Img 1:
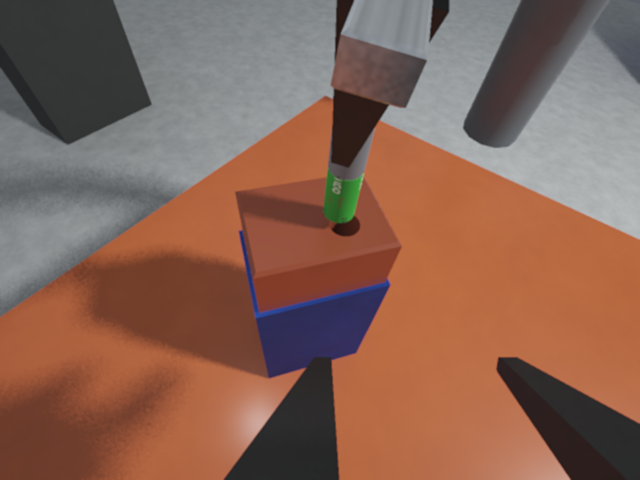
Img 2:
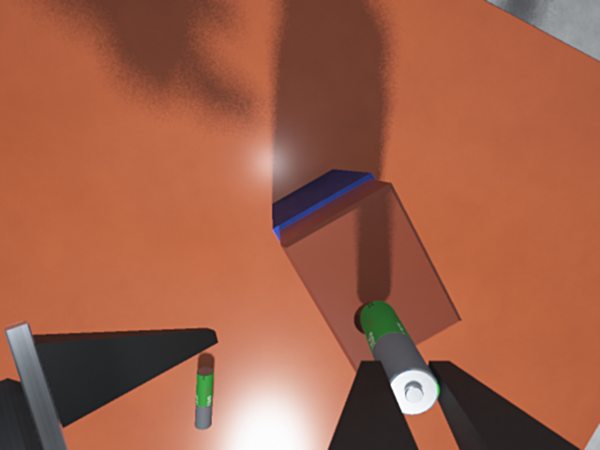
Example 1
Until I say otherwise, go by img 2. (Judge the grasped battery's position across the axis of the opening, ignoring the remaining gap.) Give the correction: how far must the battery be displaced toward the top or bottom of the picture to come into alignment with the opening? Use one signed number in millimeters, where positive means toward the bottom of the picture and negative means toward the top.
+3.9 mm
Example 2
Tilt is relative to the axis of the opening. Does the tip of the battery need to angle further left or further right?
Further left
